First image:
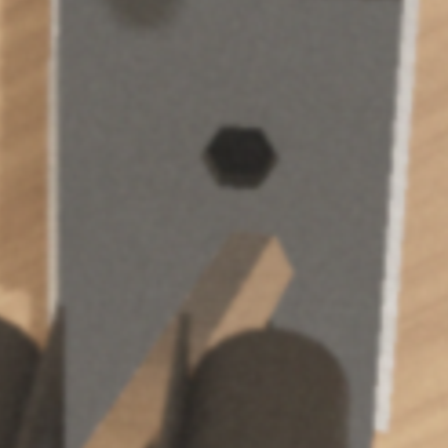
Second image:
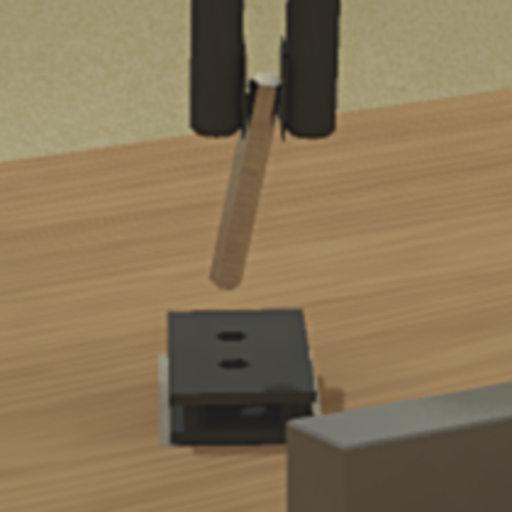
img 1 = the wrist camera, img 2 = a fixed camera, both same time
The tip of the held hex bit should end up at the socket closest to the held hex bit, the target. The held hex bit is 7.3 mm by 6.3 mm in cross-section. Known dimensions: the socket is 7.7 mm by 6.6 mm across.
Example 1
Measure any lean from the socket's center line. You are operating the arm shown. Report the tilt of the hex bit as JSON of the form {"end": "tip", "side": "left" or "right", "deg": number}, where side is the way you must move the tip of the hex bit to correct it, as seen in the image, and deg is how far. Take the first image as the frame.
{"end": "tip", "side": "left", "deg": 10.8}

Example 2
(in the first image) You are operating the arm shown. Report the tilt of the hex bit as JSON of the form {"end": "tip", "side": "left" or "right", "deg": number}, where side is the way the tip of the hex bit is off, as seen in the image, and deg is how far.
{"end": "tip", "side": "right", "deg": 10.8}

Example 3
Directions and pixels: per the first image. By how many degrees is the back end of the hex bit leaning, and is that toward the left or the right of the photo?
10.8°, toward the left.

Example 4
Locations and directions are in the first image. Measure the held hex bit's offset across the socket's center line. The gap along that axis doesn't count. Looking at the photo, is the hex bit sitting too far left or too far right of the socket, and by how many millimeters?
Too far right, 1.9 mm

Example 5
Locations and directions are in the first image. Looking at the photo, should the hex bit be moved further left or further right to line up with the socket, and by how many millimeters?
Further left, 1.9 mm

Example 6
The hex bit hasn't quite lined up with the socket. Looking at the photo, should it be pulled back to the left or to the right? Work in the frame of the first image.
It should be pulled back to the left.

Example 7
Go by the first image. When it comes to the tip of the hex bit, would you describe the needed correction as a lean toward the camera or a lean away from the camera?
Toward

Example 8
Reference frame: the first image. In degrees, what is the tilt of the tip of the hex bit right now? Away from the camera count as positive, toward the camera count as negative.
+11.0°
